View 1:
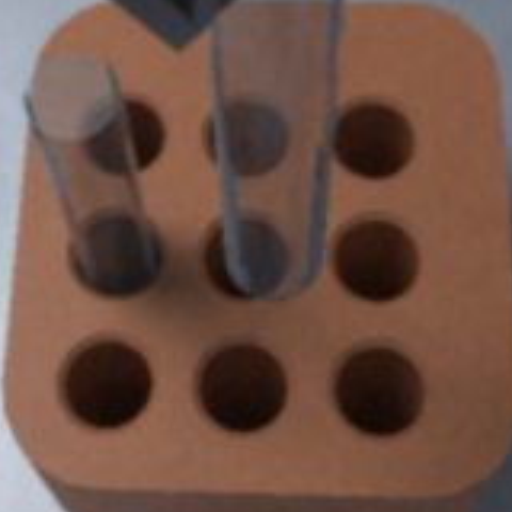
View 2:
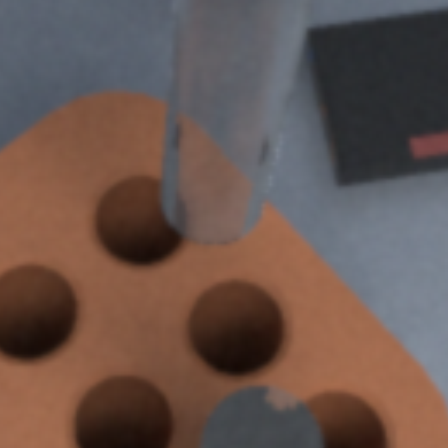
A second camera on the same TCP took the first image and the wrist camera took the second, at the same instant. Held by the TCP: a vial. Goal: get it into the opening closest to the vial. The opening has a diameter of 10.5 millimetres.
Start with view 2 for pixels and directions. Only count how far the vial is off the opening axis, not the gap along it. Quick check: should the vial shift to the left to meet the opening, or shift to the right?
It should shift to the right.

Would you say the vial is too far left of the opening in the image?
Yes

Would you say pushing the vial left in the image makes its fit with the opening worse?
Yes
